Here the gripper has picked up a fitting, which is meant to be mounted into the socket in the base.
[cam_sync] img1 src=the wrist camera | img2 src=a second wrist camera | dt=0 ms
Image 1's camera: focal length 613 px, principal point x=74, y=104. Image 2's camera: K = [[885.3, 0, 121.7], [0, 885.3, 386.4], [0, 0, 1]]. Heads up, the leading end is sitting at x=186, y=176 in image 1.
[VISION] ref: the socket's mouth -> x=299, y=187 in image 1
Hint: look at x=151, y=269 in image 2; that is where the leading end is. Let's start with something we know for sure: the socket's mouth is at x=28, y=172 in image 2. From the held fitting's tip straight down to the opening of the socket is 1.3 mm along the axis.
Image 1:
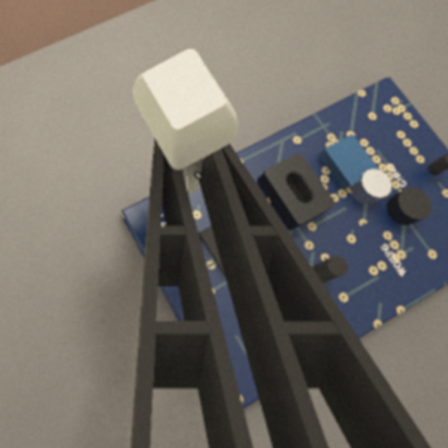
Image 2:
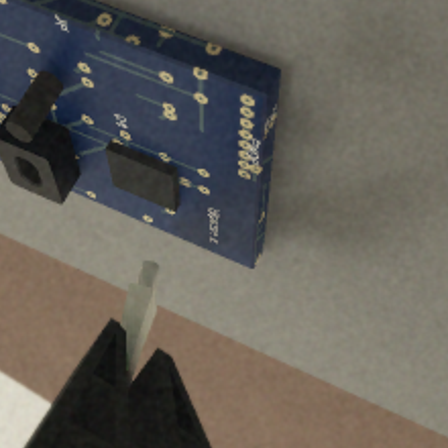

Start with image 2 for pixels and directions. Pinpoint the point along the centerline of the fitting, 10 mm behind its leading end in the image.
x=135, y=325
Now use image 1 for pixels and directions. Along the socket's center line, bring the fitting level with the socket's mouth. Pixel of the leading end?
x=185, y=178
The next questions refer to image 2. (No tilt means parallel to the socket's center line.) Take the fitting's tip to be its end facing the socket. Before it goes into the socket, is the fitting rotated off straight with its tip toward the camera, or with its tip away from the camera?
It's rotated with its tip away from the camera.
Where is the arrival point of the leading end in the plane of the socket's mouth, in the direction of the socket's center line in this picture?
x=155, y=262
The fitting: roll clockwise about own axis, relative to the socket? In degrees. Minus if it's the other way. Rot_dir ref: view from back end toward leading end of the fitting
+1
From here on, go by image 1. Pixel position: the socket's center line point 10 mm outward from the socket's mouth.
x=317, y=172
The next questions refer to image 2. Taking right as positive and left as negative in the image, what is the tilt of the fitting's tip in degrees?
-12°
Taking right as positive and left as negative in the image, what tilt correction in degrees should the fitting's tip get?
12°
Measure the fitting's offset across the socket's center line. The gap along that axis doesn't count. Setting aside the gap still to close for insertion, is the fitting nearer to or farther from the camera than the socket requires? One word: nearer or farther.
farther
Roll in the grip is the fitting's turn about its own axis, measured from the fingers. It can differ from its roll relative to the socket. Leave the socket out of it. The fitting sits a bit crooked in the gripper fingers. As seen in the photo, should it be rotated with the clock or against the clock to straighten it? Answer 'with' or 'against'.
with
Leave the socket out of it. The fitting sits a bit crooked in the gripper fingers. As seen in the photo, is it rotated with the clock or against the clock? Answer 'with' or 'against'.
against
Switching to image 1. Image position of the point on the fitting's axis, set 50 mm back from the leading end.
x=184, y=100
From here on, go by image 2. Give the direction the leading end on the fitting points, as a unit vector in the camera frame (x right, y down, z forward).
[0.27, -0.92, 0.27]
